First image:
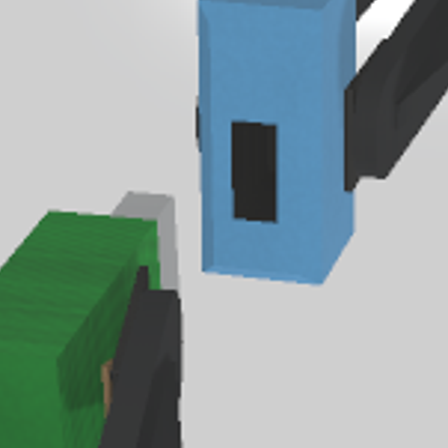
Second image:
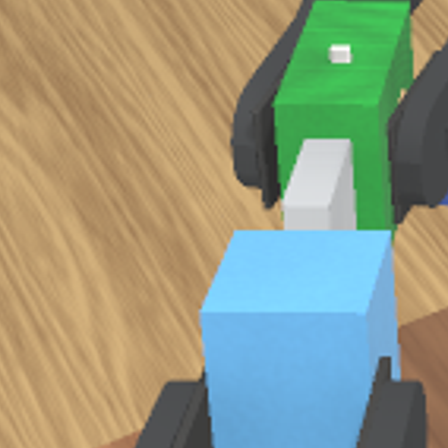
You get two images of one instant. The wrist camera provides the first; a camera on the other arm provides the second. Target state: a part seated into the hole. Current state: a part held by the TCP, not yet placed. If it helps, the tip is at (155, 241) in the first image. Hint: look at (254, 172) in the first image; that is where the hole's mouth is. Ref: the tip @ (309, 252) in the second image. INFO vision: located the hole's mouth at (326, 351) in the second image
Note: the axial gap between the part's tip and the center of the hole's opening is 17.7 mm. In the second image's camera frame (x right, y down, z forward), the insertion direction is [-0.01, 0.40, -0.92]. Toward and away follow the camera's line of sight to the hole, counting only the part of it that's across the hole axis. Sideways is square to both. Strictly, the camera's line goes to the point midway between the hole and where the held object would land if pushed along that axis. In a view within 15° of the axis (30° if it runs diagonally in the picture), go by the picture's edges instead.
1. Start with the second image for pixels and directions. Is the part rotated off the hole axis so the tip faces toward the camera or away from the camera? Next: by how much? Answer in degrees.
away, 3°

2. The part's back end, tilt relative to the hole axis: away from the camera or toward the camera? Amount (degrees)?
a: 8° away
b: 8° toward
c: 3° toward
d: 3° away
c

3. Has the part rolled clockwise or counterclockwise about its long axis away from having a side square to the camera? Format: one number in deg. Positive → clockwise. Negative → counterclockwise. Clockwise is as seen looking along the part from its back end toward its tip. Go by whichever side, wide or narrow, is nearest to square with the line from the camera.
19

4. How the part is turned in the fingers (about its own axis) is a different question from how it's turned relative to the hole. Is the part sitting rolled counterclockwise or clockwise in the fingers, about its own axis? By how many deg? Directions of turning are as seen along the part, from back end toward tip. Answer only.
counterclockwise, 1°

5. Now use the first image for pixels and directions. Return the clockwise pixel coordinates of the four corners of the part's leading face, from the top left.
(131, 191), (174, 195), (179, 290), (137, 286)

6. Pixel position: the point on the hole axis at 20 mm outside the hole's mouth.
(192, 253)

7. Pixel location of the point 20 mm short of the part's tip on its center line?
(80, 346)

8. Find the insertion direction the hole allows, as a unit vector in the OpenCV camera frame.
[0.21, -0.28, 0.94]

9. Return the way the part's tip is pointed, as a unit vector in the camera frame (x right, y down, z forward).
[0.20, -0.33, 0.92]

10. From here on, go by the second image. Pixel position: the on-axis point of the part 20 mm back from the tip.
(342, 151)

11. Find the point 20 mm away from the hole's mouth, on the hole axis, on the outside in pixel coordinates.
(360, 243)

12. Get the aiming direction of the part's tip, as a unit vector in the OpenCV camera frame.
[-0.01, 0.44, -0.90]

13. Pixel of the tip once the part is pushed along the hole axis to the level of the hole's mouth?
(274, 347)

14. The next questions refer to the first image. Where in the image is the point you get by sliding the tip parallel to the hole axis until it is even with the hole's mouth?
(212, 170)

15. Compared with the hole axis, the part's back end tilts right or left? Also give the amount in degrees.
0°
